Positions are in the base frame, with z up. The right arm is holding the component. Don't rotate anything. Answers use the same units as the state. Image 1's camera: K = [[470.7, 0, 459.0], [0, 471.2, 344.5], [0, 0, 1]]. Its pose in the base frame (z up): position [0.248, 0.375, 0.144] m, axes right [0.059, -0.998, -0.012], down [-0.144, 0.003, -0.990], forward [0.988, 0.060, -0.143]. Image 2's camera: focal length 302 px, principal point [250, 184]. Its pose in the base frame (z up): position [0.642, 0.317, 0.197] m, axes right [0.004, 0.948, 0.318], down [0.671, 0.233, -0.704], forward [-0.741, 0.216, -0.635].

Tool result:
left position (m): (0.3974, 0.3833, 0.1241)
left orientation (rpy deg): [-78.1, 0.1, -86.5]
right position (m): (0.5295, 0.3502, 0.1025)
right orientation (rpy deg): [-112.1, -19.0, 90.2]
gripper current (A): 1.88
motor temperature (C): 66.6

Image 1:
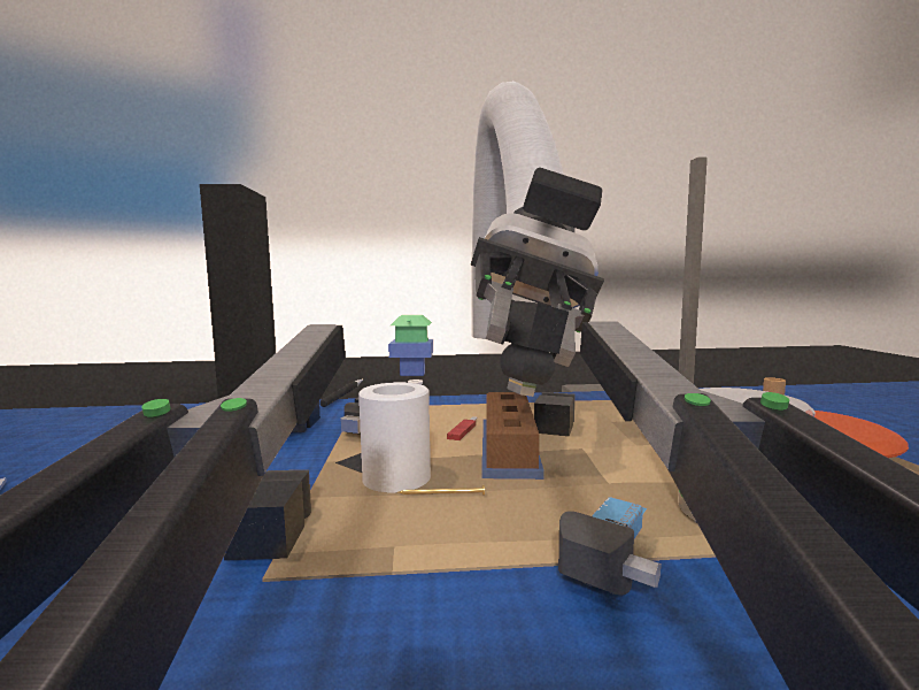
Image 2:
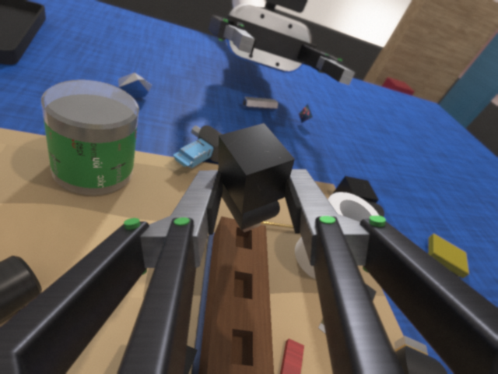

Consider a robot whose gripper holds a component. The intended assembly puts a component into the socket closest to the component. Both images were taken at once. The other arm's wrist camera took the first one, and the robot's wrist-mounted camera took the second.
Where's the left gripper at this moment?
(0.3974, 0.3833, 0.1241)
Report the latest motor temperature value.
66.6 C
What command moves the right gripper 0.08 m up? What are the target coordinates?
(0.5295, 0.3502, 0.1825)
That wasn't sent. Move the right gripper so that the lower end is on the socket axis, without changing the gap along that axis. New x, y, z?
(0.5277, 0.3550, 0.1025)
